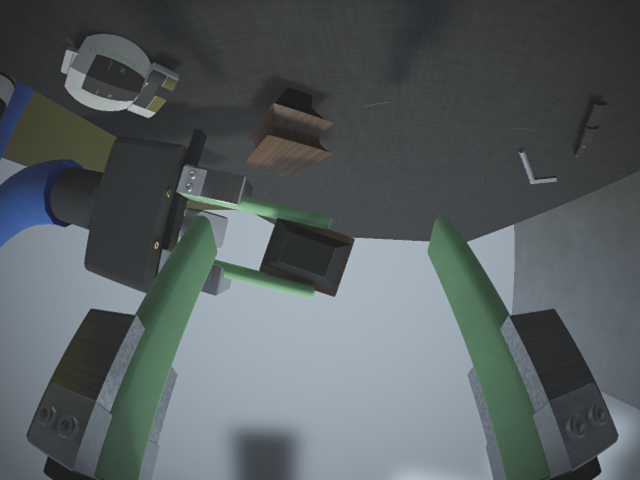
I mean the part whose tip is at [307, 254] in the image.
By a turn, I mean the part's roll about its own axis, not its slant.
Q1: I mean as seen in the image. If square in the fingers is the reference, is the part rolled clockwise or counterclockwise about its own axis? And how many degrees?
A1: 6 degrees clockwise
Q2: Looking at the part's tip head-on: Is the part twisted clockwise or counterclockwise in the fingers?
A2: Clockwise
